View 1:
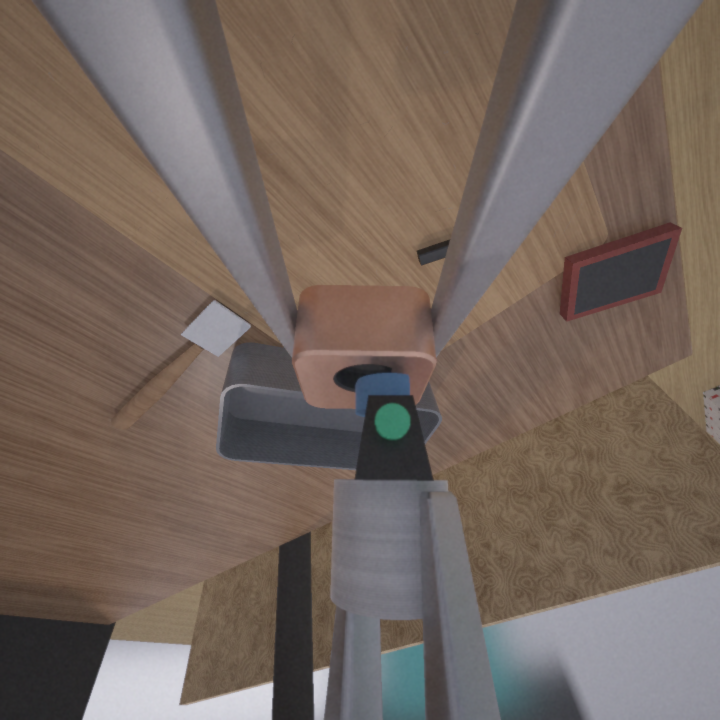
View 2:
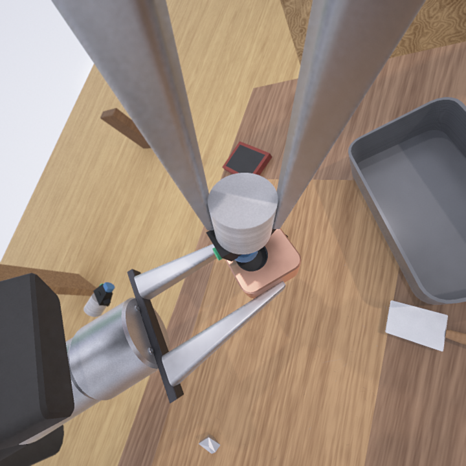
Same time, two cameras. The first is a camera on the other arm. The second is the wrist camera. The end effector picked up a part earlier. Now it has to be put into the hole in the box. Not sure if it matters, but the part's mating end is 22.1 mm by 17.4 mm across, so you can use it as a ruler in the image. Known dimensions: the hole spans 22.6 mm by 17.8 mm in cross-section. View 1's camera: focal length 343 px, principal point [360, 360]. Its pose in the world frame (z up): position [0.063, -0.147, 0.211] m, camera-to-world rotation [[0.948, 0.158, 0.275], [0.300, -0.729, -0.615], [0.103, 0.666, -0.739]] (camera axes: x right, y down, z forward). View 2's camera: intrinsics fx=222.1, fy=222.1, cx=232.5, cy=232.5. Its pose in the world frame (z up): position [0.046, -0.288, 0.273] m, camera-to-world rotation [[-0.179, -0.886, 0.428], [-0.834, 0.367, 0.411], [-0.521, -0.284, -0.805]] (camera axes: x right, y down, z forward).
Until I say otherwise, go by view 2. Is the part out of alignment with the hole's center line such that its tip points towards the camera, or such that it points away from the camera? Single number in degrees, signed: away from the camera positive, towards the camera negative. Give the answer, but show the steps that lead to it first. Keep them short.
Tip at [243, 249]
50 mm back along its center line: [242, 212]
If it were straight, that would be at [230, 219]
The difference has a component of 2.2 px away from the camera
At about 1.57 px/mm, that's 2.2 / 1.57 = 1.4 mm
Its tail end leans asin(1.4 / 50) = 2° that way, so its tip points towards the camera
Answer: -2
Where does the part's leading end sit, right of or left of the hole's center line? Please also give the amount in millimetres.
3.8 mm left
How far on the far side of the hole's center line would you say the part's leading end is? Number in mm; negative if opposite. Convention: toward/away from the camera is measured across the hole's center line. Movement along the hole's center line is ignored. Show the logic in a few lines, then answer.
View 2: tip at [243, 249], hole at [251, 255]
View 1: tip at [388, 381], hole at [368, 380]
Let g be the gap along the axis, d the offset away from view 2's camera, and s the offset to the right in view 2
s ≈ -3.8 mm
In view 2 it looks 6.4 mm out along the axis: 0.32 g + 0.95 d + 0.03 s = 6.4
In view 1 it looks 0.6 mm out along the axis: 0.91 g + 0.08 d + 0.41 s = 0.6
Solving: g = 1.8 mm, d = 6.2 mm
Answer: 6.2
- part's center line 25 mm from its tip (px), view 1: [389, 457]
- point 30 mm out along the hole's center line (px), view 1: [368, 468]
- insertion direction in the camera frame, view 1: [0.01, -0.88, 0.47]
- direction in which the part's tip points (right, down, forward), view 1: [0.01, -0.95, 0.32]
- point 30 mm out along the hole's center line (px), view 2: [245, 240]
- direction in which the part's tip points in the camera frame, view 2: [0.05, 0.47, 0.88]
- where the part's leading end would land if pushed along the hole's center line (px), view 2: [243, 250]
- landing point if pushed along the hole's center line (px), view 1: [387, 376]
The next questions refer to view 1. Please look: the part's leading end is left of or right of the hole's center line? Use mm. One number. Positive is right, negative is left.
6.9
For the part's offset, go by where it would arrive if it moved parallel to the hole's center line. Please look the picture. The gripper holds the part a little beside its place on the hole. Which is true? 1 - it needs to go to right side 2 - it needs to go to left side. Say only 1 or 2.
2
